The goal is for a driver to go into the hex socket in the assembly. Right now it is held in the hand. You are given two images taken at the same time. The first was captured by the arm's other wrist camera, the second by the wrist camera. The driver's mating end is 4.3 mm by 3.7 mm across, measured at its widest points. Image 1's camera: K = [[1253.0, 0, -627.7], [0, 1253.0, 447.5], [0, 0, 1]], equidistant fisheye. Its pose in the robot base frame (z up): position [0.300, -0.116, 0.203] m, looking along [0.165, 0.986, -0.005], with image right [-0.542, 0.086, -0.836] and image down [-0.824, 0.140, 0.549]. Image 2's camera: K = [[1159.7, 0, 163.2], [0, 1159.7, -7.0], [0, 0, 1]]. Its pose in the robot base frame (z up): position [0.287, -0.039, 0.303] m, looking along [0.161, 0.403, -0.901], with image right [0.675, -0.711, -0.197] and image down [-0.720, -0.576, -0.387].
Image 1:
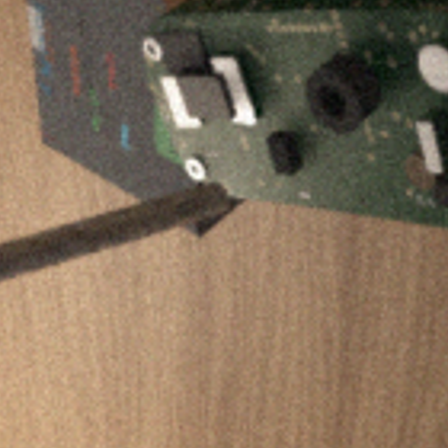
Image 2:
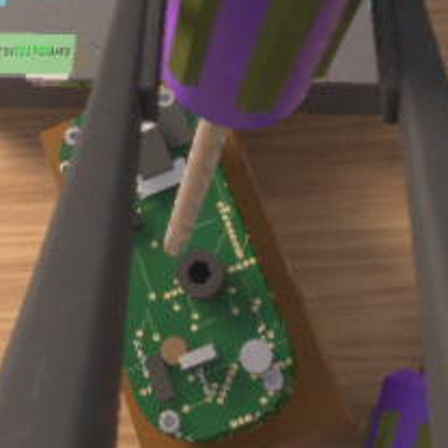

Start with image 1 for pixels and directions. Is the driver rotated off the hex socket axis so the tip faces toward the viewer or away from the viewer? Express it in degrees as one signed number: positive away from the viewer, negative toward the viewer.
9
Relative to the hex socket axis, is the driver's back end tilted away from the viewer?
No
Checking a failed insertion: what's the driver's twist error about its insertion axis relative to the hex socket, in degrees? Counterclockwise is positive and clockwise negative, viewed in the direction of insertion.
-21°
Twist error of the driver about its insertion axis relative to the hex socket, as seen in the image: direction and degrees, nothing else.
clockwise 21°
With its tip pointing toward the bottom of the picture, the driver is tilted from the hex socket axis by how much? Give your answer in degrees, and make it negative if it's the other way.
15
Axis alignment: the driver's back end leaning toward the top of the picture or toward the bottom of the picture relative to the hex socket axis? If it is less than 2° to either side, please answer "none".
Up
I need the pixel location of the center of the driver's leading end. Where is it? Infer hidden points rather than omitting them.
[219, 197]
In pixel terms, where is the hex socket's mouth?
[332, 102]
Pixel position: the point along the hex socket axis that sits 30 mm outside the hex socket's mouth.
[214, 203]
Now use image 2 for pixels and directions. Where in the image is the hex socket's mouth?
[199, 273]
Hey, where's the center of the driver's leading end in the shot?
[174, 246]
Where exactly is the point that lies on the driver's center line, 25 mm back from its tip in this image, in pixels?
[189, 201]
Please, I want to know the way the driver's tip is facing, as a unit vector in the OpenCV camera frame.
[-0.09, 0.48, 0.87]
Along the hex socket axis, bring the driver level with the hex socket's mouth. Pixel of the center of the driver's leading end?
[201, 273]
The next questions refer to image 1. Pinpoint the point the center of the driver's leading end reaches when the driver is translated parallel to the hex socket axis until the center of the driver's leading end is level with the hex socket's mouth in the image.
[332, 100]
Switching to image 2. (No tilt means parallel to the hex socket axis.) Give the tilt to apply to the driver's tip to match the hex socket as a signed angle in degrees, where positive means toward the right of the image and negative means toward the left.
+16°
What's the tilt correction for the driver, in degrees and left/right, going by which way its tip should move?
16° right
